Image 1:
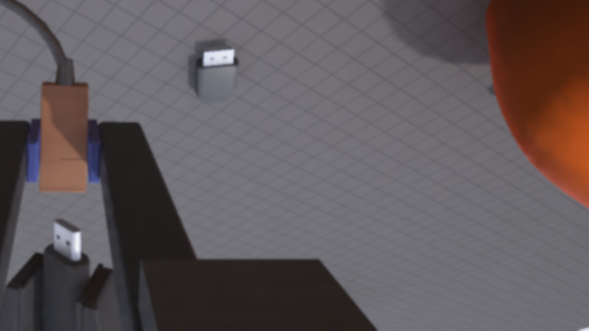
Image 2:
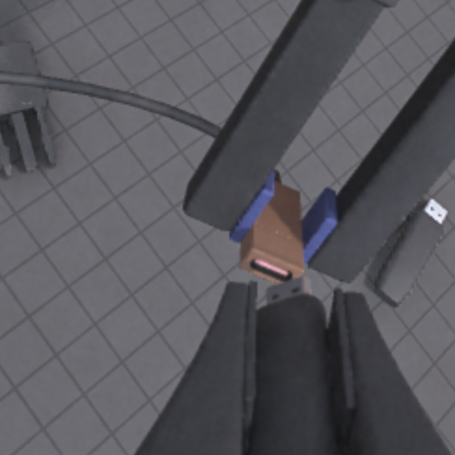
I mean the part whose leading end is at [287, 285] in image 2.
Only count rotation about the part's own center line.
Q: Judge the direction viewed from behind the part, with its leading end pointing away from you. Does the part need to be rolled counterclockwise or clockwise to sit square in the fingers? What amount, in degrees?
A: Clockwise, 28 deg
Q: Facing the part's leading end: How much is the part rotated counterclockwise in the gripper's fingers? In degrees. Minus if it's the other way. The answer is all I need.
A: -28
